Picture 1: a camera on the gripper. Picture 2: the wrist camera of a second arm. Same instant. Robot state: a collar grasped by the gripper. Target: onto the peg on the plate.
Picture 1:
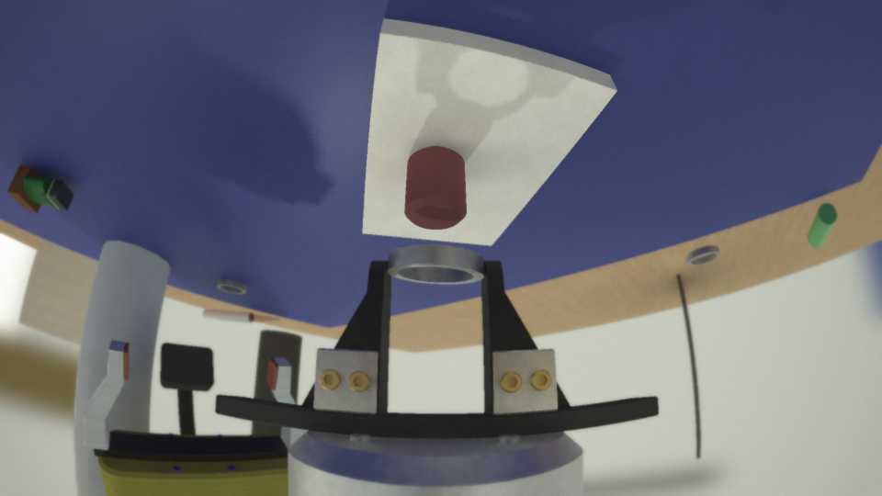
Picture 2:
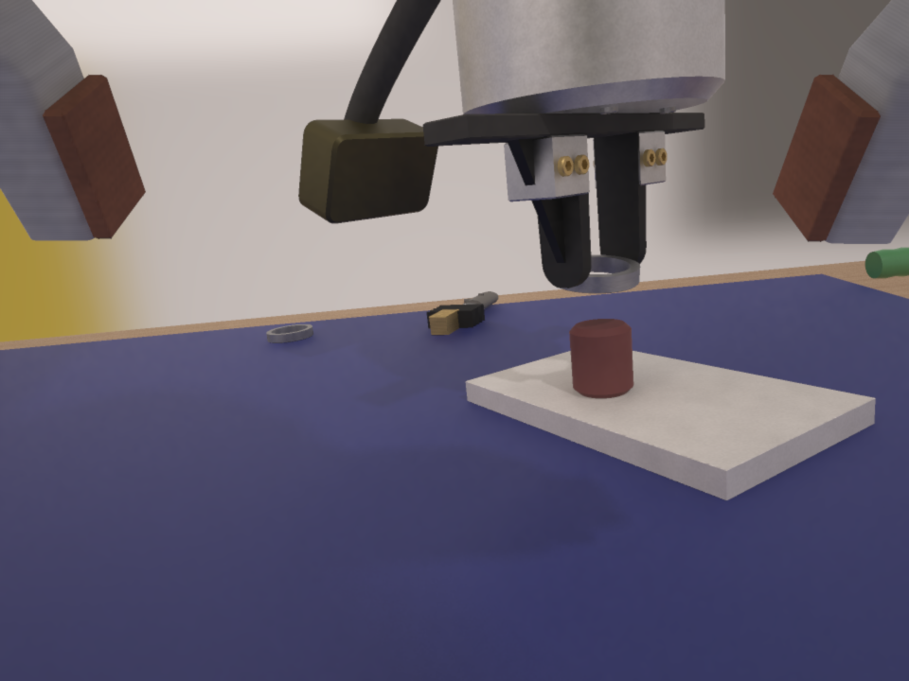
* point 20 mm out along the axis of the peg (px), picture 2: (596,265)
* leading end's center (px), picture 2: (594,281)
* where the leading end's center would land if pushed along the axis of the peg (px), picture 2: (596,323)
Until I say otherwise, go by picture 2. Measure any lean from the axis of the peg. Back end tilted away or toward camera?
toward
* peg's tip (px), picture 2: (599,324)
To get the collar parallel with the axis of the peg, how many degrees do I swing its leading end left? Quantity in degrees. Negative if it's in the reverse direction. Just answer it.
-5.1
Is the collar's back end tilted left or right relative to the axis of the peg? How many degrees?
5.1° right
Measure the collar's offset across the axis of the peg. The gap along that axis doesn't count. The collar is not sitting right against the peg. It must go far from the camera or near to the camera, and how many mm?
Near to the camera, by 1.2 mm.
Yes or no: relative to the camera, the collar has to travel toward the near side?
Yes
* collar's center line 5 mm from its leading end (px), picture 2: (594,266)
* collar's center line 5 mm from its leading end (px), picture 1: (435,273)
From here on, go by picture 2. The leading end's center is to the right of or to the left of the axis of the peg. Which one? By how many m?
0.0010 m left
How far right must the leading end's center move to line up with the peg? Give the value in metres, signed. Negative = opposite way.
+0.0010
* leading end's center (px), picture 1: (436,257)
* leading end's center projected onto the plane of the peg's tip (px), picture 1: (436,216)
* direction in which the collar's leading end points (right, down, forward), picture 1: [0.05, -0.96, 0.28]
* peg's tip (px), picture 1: (435,218)
